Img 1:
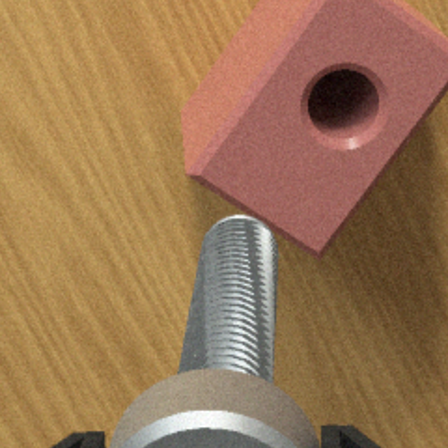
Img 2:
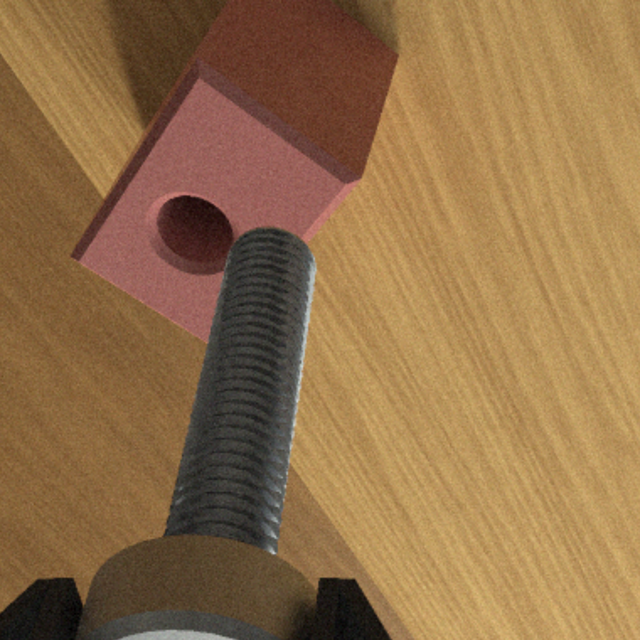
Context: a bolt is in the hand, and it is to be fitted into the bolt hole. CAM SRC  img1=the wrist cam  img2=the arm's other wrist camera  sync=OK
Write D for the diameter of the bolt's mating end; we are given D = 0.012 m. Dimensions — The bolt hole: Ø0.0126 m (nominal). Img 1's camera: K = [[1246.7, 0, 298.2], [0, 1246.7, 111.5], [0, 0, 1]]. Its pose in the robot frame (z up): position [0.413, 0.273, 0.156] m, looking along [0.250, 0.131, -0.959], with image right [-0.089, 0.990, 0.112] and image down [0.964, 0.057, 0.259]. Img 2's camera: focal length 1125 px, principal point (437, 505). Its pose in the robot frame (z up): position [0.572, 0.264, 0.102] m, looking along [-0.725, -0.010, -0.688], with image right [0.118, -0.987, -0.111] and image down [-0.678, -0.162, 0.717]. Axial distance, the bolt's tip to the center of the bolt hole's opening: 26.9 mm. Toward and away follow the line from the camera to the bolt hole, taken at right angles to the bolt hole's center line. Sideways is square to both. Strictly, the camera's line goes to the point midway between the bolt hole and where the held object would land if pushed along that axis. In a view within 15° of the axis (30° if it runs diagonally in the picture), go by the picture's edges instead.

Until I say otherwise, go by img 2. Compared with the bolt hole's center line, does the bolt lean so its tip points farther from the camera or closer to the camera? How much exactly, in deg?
3° farther
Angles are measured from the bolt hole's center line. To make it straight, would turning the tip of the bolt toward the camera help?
Yes
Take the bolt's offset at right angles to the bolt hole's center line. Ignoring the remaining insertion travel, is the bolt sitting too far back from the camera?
No.
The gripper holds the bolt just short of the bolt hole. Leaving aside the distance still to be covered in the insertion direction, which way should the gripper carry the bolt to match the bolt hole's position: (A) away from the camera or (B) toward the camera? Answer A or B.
A
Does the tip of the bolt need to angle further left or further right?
Further right
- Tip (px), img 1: (240, 249)
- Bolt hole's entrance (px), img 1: (344, 106)
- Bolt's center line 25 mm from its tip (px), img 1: (232, 319)
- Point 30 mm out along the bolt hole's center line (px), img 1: (374, 157)
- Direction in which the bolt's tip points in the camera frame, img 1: [0.00, -0.27, 0.96]
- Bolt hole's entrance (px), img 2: (192, 235)
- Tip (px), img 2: (272, 262)
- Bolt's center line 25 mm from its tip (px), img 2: (250, 380)
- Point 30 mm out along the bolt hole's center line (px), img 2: (138, 350)
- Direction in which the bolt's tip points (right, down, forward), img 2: [0.00, -0.71, 0.70]
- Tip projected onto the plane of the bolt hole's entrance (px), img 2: (310, 161)
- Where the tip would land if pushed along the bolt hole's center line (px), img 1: (230, 192)
